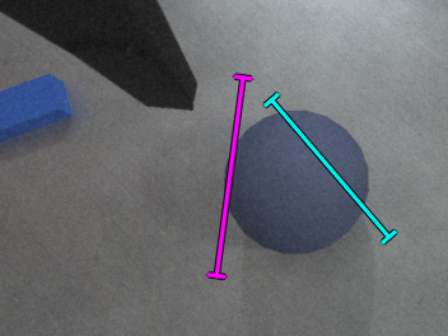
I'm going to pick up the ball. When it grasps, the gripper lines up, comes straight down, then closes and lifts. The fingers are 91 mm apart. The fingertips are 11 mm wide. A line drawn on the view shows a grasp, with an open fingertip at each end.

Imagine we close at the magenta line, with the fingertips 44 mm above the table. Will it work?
No
